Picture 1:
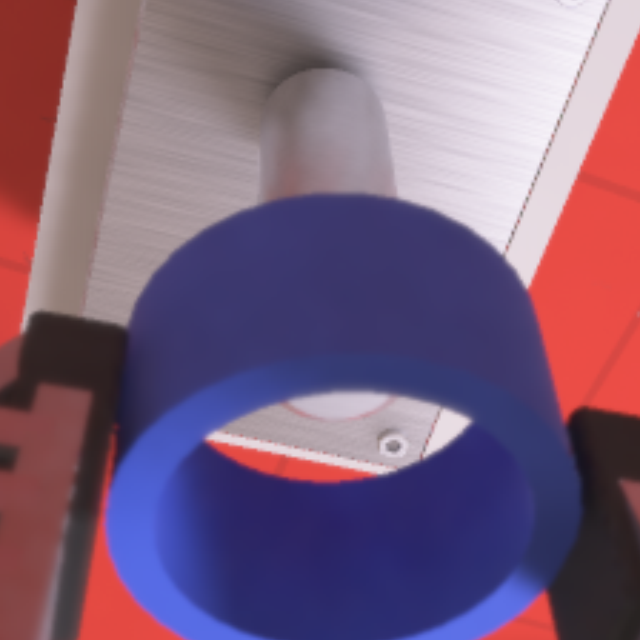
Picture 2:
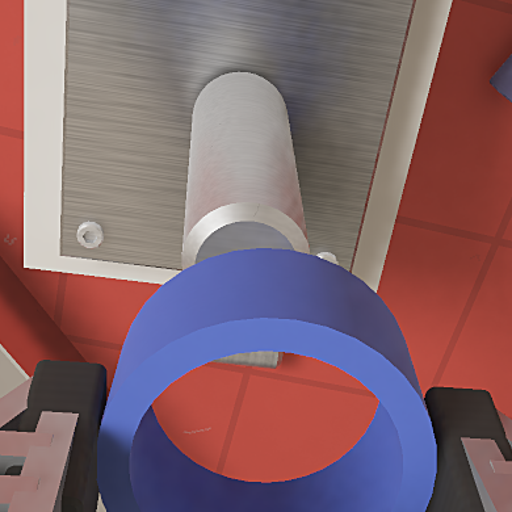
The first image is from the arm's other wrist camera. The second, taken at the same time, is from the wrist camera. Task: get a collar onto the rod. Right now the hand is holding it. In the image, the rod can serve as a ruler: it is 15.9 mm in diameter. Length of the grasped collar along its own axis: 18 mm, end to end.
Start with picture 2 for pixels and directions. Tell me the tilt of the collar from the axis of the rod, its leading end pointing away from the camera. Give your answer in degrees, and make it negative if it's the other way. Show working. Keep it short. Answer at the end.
If it were straight, the collar would be seen about 35° from end-on
It's seen about 29° from end-on
Its tail end leans 35 - 29 = 6° towards the camera, so its leading end points away from the camera
Answer: 6
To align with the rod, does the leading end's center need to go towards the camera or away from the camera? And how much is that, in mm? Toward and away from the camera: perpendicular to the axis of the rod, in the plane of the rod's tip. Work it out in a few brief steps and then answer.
Picture 2: leading end at (265, 385), rod at (246, 268)
Picture 1: leading end at (333, 365), rod at (337, 364)
Let g be the gap along the axis, d the offset away from picture 2's camera, and s the offset to the right in picture 2
s ≈ 1.5 mm
In picture 2 it looks 13.5 mm out along the axis: 0.47 g + 0.88 d - 0.01 s = 13.5
In picture 1 it looks 0.1 mm out along the axis: 0.57 g - 0.82 d - 0.11 s = 0.1
Solving: g = 12.8 mm, d = 8.5 mm
Answer: 8.5 mm towards
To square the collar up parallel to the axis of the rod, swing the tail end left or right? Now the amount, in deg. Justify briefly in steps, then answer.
Leading end at (265, 385)
10 mm back along its center line: (266, 430)
If it were straight, that would be at (268, 439)
The difference has a component of 2.3 px left
At about 9.3 px/mm, that's 2.3 / 9.3 = 0.2 mm
Its tail end leans asin(0.2 / 10) = 1° that way, so its leading end points right
Answer: 1° right
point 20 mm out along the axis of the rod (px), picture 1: (345, 503)
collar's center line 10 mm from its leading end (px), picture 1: (339, 451)
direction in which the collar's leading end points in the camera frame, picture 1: [-0.06, -0.69, 0.72]
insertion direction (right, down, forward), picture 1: [-0.05, -0.60, 0.80]
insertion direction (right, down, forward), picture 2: [-0.05, -0.60, 0.80]
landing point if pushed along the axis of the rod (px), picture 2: (261, 328)
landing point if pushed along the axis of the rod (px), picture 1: (329, 284)
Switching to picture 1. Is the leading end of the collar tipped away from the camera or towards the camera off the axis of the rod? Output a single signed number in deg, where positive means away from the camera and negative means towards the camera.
-7
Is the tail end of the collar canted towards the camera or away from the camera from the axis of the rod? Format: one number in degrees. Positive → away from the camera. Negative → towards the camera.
7
